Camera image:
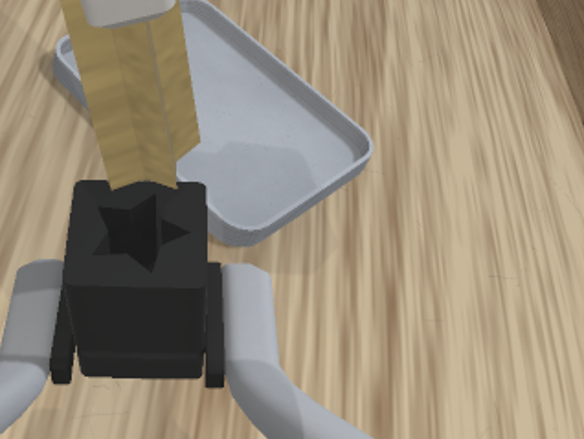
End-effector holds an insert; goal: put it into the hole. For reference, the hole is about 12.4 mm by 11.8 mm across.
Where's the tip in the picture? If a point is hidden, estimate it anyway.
(148, 158)

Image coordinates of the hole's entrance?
(137, 231)

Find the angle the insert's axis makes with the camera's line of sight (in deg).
43 degrees

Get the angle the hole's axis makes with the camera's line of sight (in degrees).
38 degrees

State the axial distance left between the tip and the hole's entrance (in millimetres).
15.4 mm

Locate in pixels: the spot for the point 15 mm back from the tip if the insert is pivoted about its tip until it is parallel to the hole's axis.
(145, 50)

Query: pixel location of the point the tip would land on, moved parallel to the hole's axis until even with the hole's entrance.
(151, 243)

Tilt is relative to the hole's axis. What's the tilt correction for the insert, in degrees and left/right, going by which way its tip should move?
7° left

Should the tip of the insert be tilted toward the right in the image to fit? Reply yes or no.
no

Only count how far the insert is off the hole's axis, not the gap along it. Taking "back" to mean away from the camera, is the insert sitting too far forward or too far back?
too far forward

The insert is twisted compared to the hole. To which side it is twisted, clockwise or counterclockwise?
Counterclockwise

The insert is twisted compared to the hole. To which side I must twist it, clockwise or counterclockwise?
Clockwise
